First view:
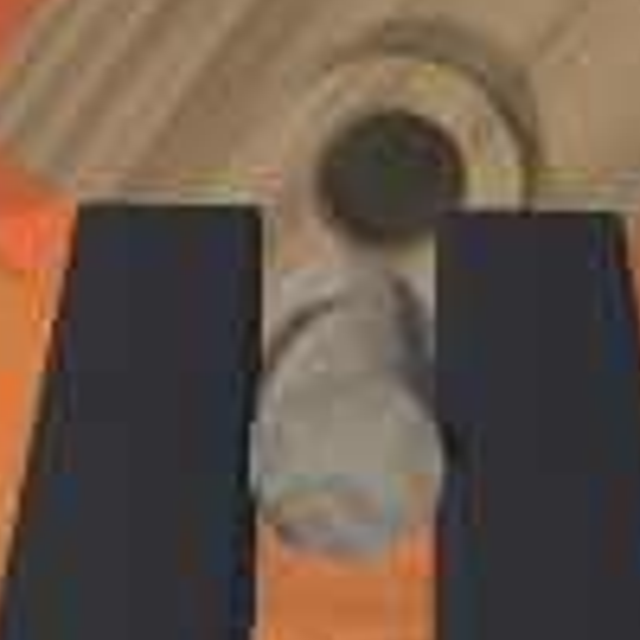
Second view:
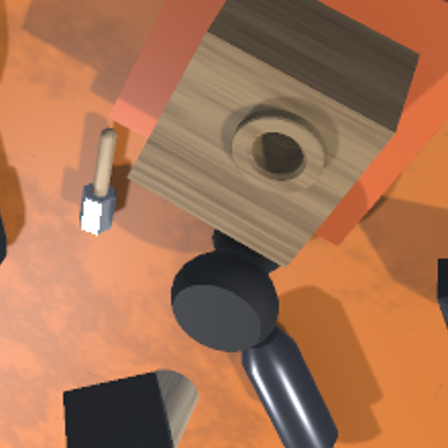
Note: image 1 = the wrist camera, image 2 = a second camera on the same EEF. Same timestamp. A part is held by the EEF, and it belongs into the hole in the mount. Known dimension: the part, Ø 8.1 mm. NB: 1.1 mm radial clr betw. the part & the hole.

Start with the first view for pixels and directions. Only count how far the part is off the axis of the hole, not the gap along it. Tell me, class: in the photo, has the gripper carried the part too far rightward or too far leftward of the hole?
It has carried it too far leftward.

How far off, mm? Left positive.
0.8 mm

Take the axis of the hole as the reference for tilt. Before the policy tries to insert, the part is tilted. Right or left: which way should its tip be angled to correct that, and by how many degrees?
Right, 2 degrees

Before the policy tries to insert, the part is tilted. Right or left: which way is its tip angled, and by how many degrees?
Left, 2 degrees
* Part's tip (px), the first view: [348, 333]
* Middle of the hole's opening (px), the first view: [396, 183]
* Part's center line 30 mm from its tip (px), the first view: [346, 460]
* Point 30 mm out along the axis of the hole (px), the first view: [383, 243]
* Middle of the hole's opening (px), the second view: [275, 156]
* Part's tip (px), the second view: [173, 388]
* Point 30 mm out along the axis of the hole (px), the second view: [232, 252]
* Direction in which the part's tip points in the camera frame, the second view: [0.46, -0.54, 0.70]
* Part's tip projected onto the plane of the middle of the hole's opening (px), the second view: [276, 159]
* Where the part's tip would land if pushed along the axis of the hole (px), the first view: [384, 182]

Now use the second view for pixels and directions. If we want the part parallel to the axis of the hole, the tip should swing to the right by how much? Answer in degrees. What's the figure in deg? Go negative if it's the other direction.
-1
